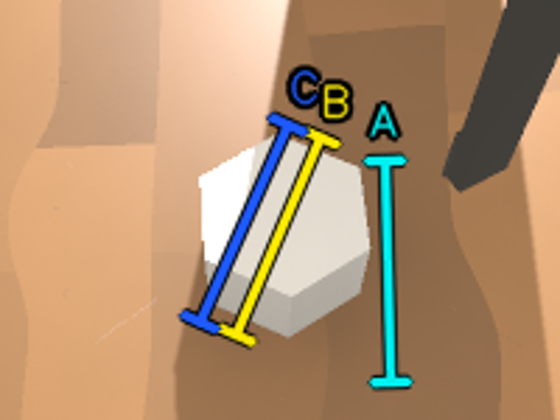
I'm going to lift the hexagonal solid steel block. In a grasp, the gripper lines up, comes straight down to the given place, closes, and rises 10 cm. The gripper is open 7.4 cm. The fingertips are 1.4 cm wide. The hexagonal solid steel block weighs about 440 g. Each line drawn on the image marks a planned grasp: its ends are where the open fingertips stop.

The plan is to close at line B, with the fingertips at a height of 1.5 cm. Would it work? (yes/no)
yes
